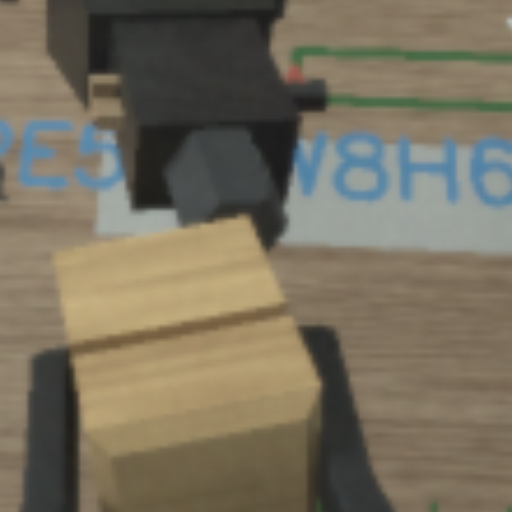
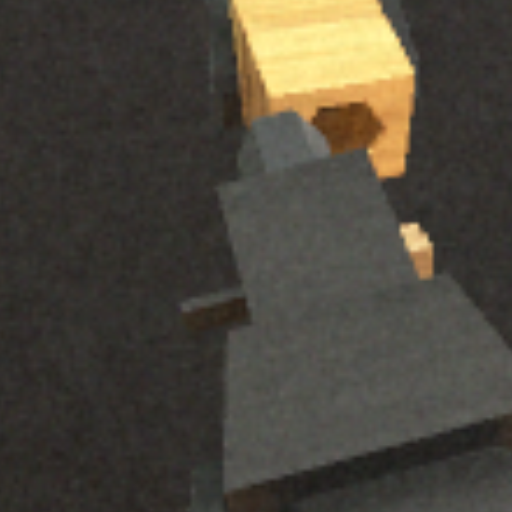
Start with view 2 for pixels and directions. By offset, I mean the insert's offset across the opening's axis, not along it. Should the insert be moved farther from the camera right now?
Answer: Yes
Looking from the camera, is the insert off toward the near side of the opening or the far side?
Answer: Near side
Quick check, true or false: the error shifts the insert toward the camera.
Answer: True
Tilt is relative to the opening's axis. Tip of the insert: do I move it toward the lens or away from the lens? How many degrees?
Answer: Toward the lens, 3°
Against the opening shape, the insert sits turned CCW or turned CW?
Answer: CCW
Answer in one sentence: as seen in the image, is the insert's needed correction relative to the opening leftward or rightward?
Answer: Its needed correction is rightward.
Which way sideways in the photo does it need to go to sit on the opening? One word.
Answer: right
